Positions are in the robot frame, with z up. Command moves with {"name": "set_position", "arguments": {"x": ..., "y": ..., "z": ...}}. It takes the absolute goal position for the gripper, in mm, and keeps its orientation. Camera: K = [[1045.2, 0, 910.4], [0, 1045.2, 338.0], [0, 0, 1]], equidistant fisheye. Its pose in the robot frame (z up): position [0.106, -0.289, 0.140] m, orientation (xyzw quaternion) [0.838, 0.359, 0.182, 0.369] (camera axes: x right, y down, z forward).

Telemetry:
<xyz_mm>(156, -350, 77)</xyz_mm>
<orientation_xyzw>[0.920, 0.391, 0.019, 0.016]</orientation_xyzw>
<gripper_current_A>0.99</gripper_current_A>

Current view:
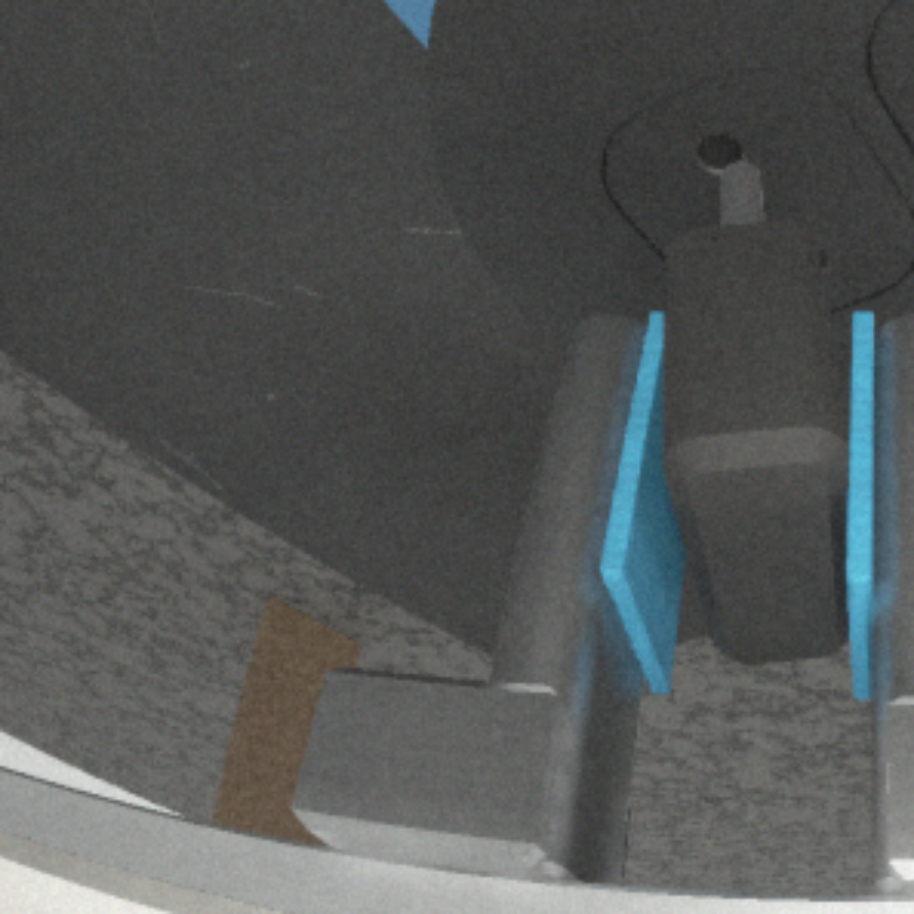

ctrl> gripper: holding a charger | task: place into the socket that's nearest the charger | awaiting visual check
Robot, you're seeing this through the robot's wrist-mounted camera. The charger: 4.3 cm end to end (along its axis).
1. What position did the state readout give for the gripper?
(156, -350, 77)
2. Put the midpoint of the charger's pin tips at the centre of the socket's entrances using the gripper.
{"name": "set_position", "arguments": {"x": 156, "y": -348, "z": 73}}
